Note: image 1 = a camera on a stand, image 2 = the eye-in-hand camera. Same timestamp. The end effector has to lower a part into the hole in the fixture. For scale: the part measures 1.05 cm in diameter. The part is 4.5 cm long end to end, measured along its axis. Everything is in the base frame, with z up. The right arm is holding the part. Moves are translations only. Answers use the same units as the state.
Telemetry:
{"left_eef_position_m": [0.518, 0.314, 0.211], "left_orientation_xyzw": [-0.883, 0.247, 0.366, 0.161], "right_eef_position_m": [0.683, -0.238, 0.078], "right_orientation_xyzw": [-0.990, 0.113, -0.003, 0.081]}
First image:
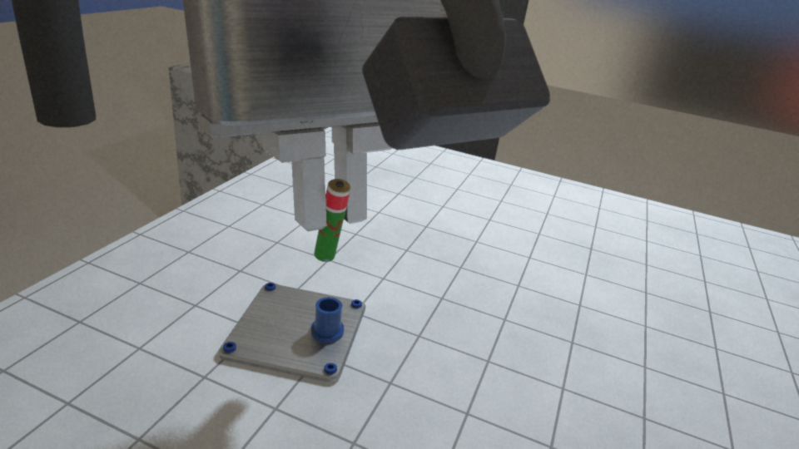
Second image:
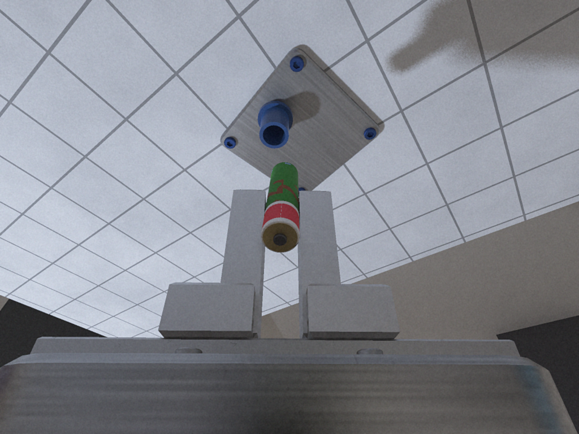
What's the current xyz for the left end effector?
[0.518, 0.314, 0.211]

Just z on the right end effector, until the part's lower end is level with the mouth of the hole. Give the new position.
[0.683, -0.238, 0.043]

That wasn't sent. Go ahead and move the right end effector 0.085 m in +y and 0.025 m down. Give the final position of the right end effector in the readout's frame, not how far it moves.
[0.683, -0.153, 0.053]
